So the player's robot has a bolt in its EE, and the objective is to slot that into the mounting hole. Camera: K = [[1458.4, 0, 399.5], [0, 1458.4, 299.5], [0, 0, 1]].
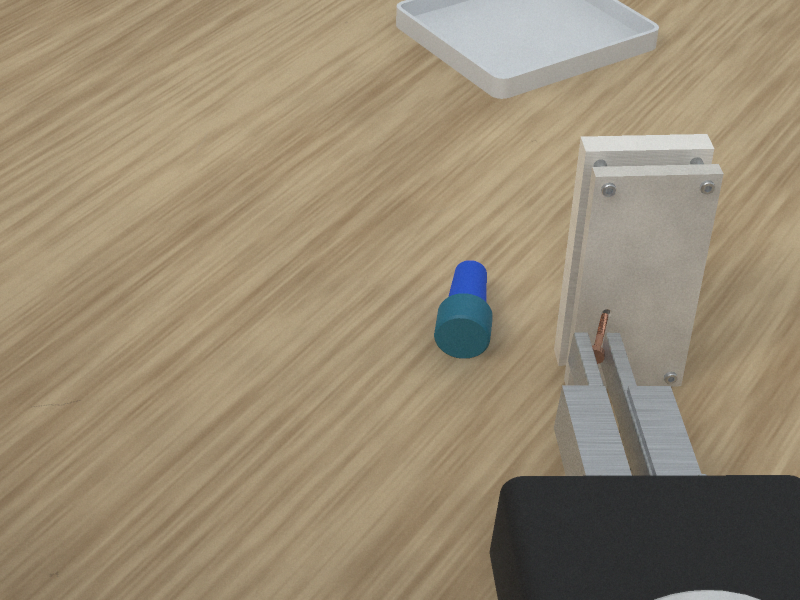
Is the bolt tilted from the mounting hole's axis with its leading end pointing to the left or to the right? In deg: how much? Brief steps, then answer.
Leading end at (604, 315)
20 mm back along its center line: (597, 346)
If it were straight, that would be at (615, 347)
The difference has a component of 16.2 px to the left
At about 2.6 px/mm, that's 16.2 / 2.6 = 6.2 mm
Its tail end leans asin(6.2 / 20) = 18° that way, so its leading end points to the right
Answer: 18 degrees right
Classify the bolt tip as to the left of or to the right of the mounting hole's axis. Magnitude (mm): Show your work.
Leading end at (604, 315), mounting hole at (606, 313)
Gap along the axis ≈ 4.2 mm
Pushed straight in, it lands at (602, 309)
Its miss has a component of 2.2 px to the left
Scale that way ≈ 2.51 px/mm
Offset = 2.2 / 2.51 = 0.9 mm
Answer: 0.9 mm left
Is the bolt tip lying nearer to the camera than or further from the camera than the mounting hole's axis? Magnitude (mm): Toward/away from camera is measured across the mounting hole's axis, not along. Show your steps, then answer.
Leading end at (604, 315), mounting hole at (606, 313)
Gap along the axis ≈ 4.2 mm
Pushed straight in, it lands at (602, 309)
Its miss has a component of 5.5 px nearer to the camera
Scale that way ≈ 1.89 px/mm
Offset = 5.5 / 1.89 = 2.9 mm
Answer: 2.9 mm nearer
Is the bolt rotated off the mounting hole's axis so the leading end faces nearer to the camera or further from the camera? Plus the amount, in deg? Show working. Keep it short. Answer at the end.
Leading end at (604, 315)
20 mm back along its center line: (597, 346)
If it were straight, that would be at (615, 347)
The difference has a component of 4.5 px nearer to the camera
At about 1.92 px/mm, that's 4.5 / 1.92 = 2.3 mm
Its tail end leans asin(2.3 / 20) = 7° that way, so its leading end points further from the camera
Answer: 7 degrees further
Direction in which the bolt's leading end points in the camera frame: [0.25, -0.59, 0.77]
